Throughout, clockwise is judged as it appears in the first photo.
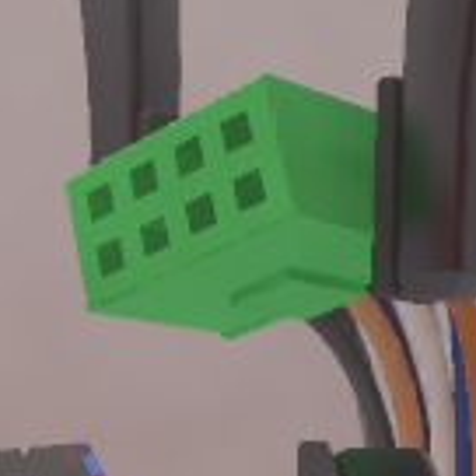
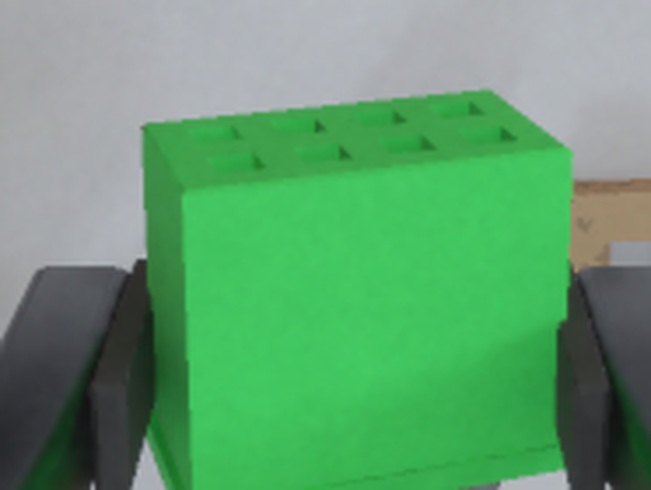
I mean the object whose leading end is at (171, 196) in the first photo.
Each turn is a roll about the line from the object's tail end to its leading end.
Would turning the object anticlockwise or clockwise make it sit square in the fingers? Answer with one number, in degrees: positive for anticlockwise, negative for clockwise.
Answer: -18

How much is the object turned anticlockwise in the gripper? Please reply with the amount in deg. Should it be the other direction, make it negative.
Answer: +18
